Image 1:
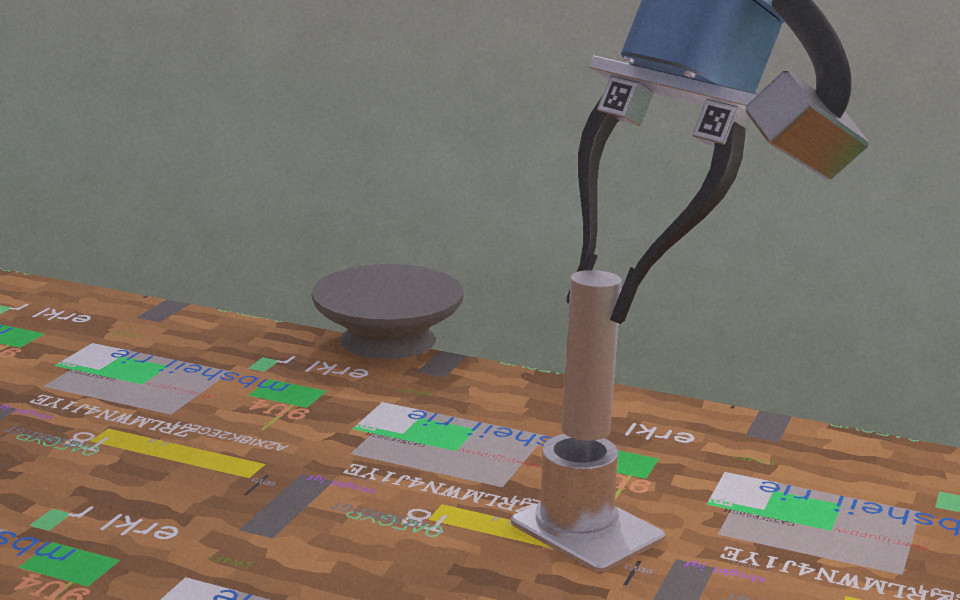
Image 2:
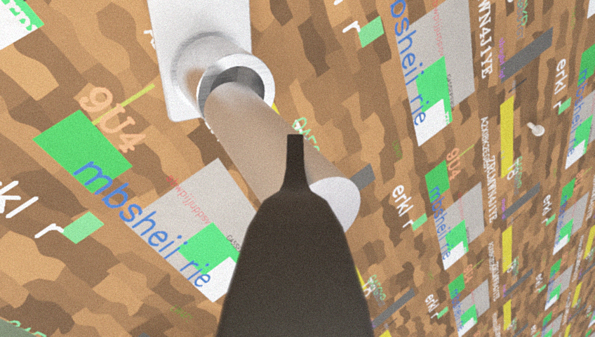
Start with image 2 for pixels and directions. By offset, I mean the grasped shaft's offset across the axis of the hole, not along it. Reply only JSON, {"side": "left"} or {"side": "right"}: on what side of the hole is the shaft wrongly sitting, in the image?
{"side": "left"}

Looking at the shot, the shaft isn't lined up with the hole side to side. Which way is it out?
Left

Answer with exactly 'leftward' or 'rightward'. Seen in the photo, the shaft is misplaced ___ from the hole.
leftward

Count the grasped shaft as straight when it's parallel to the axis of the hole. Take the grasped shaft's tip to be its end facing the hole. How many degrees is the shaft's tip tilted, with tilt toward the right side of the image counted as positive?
3°

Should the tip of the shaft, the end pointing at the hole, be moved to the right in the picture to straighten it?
No

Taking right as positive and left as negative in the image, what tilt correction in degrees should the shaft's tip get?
-3°

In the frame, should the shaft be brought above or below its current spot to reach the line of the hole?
Above
